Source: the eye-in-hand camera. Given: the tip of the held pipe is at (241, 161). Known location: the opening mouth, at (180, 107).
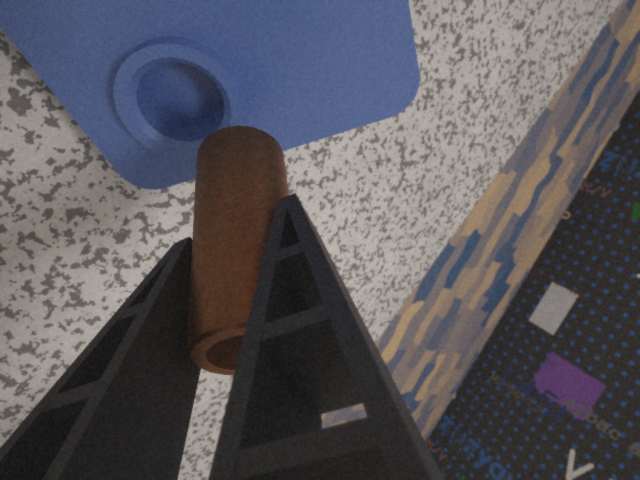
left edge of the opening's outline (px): (134, 95)
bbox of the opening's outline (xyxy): [134, 65, 223, 144]
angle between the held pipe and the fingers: 18.3 deg
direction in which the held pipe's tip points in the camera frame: [-0.14, -0.78, 0.61]
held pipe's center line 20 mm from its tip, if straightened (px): (236, 210)
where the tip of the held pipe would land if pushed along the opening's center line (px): (244, 126)
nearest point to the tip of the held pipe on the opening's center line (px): (169, 142)
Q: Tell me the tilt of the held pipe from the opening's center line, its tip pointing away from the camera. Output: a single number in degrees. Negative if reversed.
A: -5.7
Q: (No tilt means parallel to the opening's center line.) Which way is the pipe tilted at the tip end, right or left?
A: Left
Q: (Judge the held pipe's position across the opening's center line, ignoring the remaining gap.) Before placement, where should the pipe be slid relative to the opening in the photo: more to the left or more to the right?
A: It should be slid more to the left.
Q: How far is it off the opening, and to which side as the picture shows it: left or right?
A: 18.5 mm to the right
